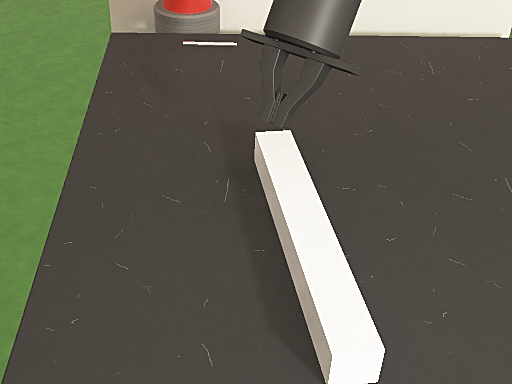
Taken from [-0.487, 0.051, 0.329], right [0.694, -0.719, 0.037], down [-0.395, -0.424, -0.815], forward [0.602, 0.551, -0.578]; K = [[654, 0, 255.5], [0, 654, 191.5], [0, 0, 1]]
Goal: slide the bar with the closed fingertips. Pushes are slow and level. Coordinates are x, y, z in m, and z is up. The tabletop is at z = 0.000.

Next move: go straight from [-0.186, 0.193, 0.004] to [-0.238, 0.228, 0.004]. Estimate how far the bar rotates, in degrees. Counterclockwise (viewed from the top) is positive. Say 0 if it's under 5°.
-17
